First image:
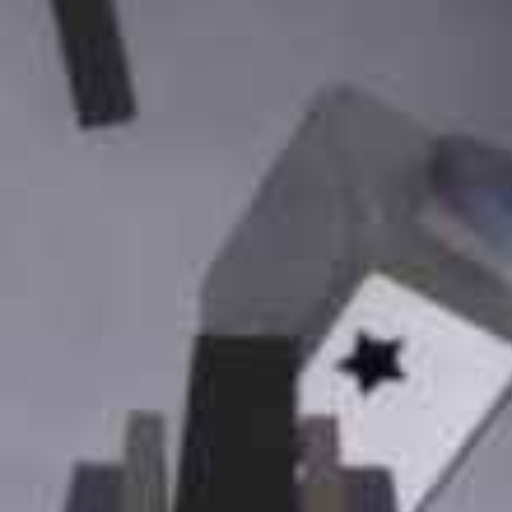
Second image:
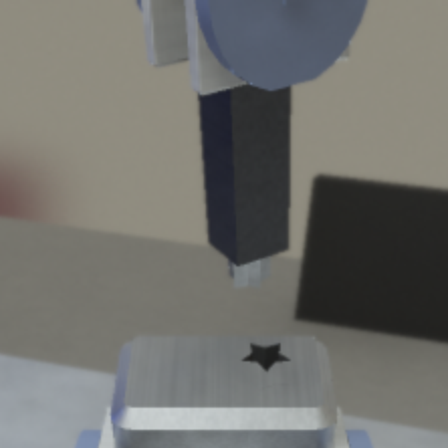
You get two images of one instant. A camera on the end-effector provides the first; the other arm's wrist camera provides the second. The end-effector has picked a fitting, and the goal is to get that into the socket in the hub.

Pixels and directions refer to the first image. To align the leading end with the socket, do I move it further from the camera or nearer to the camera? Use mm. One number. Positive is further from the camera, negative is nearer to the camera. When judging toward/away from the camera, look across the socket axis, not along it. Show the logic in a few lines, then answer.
The first image: leading end at [249, 351], socket at [373, 362]
The second image: leading end at [249, 279], socket at [265, 355]
Let g be the gap along the axis, d the offset away from the first image's camera, and s the offset to the right in the first image
s ≈ -10.1 mm
In the first image it looks -2.8 mm out along the axis: 0.46 g + 0.89 d + 0.07 s = -2.8
In the second image it looks 10.6 mm out along the axis: 0.81 g - 0.39 d - 0.44 s = 10.6
Solving: g = 5.2 mm, d = -5.0 mm
Final answer: 5.0
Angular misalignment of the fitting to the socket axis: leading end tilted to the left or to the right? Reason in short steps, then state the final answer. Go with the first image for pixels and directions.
Leading end at [249, 351]
20 mm back along its center line: [239, 481]
If it were straight, that would be at [255, 476]
The difference has a component of 16.5 px to the left
At about 13.89 px/mm, that's 16.5 / 13.89 = 1.2 mm
Its rear end leans asin(1.2 / 20) = 3° that way, so its leading end points to the right
Final answer: Right
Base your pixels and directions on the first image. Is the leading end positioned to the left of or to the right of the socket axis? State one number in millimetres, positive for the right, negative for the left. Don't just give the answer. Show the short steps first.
Leading end at [249, 351], socket at [373, 362]
Gap along the axis ≈ 5.1 mm
Pushed straight in, it lands at [247, 323]
Its miss has a component of 120.2 px to the left
Scale that way ≈ 11.85 px/mm
Offset = 120.2 / 11.85 = 10.1 mm
Final answer: -10.1
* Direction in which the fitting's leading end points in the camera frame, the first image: [0.03, -0.57, 0.82]
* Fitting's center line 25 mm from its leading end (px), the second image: [243, 91]
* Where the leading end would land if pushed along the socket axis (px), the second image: [248, 310]
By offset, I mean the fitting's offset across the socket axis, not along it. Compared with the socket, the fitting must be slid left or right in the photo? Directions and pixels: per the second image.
Right
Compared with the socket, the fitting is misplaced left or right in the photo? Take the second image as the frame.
Left
